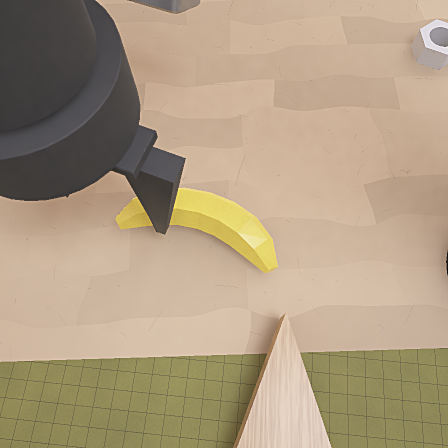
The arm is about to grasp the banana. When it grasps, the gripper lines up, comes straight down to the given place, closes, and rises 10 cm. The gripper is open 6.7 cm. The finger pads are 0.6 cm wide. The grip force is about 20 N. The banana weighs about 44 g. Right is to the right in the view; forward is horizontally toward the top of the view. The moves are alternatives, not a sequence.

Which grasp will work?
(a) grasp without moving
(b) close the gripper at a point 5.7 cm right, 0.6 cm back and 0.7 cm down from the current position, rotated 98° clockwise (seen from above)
(b)

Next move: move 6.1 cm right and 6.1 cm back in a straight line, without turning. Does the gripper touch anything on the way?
No

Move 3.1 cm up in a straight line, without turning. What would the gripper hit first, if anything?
Nothing

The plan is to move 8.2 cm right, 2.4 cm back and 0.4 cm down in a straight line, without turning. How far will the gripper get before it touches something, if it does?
About 3.9 cm
